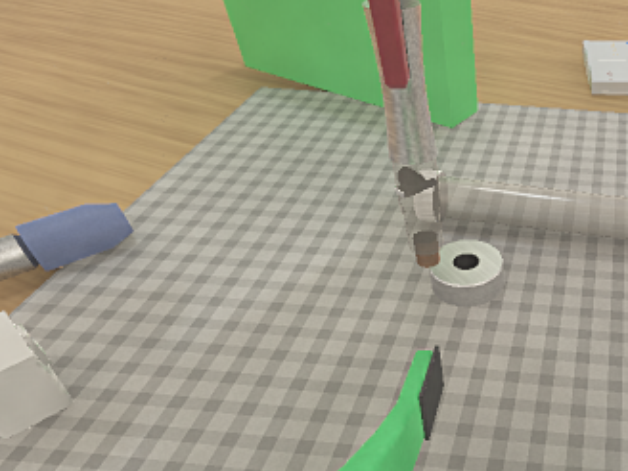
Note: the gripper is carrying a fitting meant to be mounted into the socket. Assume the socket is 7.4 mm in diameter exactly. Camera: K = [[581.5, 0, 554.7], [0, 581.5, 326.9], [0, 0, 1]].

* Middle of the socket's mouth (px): (466,261)
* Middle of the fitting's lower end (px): (428,261)
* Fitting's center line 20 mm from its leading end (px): (419,197)
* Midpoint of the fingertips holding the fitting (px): (402,68)
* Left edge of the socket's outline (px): (453,262)
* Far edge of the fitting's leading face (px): (428,254)
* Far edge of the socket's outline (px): (465,253)
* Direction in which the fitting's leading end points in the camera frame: [-0.03, 0.75, 0.67]
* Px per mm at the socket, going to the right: 3.5
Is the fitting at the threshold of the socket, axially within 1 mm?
No
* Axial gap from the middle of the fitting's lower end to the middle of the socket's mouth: 3.0 mm
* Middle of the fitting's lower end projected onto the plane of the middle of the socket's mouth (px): (430,269)
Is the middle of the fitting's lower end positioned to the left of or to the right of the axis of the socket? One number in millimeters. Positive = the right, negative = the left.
-10.4
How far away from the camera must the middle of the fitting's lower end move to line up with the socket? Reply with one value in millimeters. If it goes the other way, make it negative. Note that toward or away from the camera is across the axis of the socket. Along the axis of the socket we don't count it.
1.9
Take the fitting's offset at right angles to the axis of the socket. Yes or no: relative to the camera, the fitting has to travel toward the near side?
No
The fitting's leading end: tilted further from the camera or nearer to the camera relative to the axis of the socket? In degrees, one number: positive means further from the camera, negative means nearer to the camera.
-3
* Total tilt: 3 deg
